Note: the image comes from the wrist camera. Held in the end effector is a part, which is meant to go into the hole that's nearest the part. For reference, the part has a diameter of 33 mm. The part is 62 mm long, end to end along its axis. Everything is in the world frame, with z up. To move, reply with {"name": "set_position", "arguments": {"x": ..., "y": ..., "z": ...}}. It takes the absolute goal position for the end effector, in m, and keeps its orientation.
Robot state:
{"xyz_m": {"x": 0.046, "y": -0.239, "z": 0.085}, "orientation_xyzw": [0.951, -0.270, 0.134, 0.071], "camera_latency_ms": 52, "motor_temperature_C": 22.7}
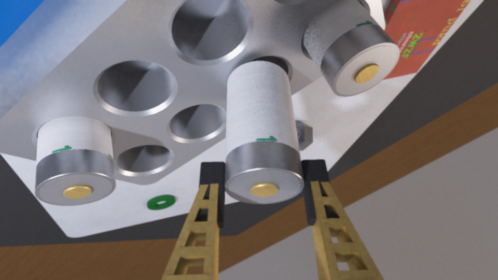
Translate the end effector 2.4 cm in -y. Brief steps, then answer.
Now at {"x": 0.046, "y": -0.239, "z": 0.085}
Move by {"x": 0.000, "y": -0.024, "z": 0.000}
x: 0.046 + 0.000 = 0.046
y: -0.239 - 0.024 = -0.263
z: 0.085 + 0.000 = 0.085
So: {"name": "set_position", "arguments": {"x": 0.046, "y": -0.263, "z": 0.085}}
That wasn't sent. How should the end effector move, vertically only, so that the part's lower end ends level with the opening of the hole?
{"name": "set_position", "arguments": {"x": 0.046, "y": -0.239, "z": 0.080}}
